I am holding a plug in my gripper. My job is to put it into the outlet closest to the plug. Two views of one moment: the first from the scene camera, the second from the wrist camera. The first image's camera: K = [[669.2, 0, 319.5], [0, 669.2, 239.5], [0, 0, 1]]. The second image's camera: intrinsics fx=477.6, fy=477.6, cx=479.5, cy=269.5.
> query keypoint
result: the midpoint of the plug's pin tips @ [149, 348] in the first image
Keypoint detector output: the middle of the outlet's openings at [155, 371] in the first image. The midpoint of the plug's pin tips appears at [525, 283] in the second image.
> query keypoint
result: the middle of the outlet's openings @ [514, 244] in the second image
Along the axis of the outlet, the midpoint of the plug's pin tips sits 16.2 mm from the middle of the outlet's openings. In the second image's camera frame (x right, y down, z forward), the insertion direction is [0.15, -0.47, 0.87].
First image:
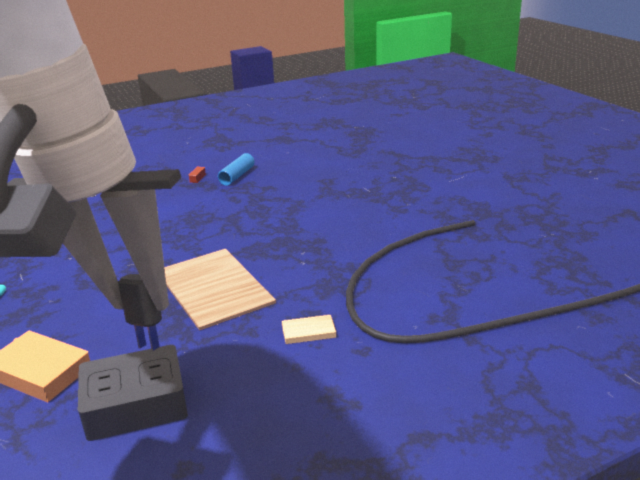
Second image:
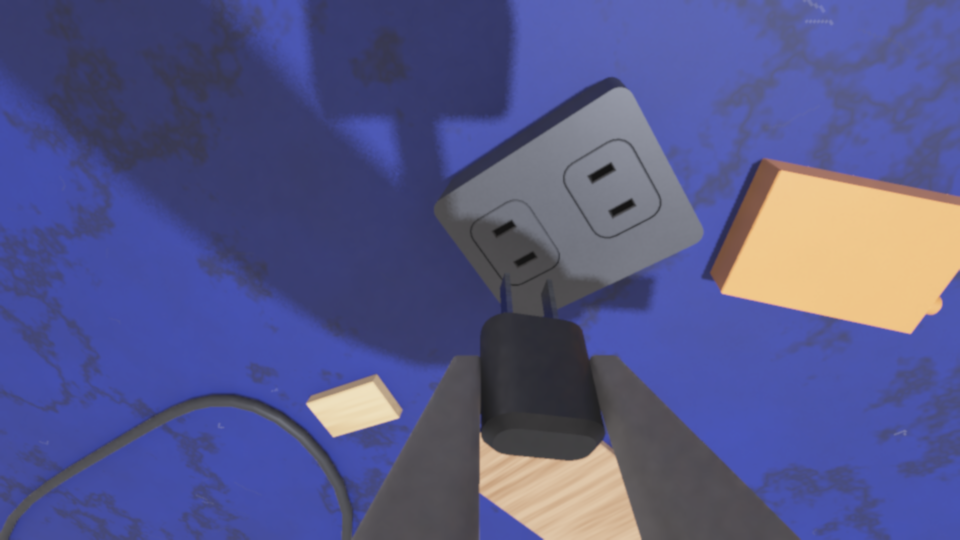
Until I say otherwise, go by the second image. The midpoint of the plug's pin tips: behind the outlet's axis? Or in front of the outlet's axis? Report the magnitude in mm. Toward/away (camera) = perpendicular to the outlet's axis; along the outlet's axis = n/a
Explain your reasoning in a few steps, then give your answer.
The second image: tip at [525, 283], outlet at [514, 244]
The first image: tip at [149, 348], outlet at [155, 371]
Let g be the gap along the axis, d the offset away from the second image's camera, and s the offset to the right in the second image
s ≈ 5.1 mm
In the second image it looks 10.5 mm out along the axis: 0.43 g + 0.9 d - 0.04 s = 10.5
In the first image it looks 16.7 mm out along the axis: 0.79 g + 0.45 d + 0.42 s = 16.7
Solving: g = 16.0 mm, d = 4.2 mm
Answer: 4.2 mm behind
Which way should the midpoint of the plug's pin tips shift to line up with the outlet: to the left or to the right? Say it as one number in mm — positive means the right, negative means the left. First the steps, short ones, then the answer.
Tip at [525, 283], outlet at [514, 244]
Gap along the axis ≈ 16.2 mm
Pushed straight in, it lands at [528, 258]
Its miss has a component of 15.8 px to the right
Scale that way ≈ 3.1 px/mm
Offset = 15.8 / 3.1 = 5.1 mm
Answer: -5.1
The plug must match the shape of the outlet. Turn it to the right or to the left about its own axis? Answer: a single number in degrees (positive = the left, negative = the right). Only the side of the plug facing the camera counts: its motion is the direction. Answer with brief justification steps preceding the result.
Across its tip, its midline runs from [502, 279] to [548, 286]
Matched to the outlet, that would run from [512, 268] to [537, 296]
So it's rolled about 43° to the left
Answer: -43
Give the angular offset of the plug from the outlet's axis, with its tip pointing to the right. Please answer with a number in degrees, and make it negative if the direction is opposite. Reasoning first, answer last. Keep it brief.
Tip at [525, 283]
50 mm back along its center line: [543, 439]
If it were straight, that would be at [509, 403]
The difference has a component of 41.8 px to the right
At about 4.8 px/mm, that's 41.8 / 4.8 = 8.7 mm
Its back end leans asin(8.7 / 50) = 10° that way, so its tip points to the left
Answer: -10
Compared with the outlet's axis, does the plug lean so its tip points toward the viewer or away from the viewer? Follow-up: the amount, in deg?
12 deg toward
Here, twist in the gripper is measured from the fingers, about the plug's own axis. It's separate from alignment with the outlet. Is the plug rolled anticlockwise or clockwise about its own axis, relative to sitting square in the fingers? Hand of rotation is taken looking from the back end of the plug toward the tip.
Clockwise
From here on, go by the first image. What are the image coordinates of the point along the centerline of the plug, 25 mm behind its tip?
[142, 313]
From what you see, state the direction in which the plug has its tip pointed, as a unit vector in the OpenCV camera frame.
[0.11, 0.97, 0.24]
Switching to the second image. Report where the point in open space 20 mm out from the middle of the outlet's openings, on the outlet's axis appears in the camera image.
[509, 274]
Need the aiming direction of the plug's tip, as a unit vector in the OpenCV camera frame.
[-0.01, -0.66, 0.75]
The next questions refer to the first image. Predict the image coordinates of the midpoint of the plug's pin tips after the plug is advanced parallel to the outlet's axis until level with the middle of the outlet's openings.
[152, 366]
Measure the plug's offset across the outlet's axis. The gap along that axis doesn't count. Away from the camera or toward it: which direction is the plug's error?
Away from the camera.
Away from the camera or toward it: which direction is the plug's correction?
Toward the camera.
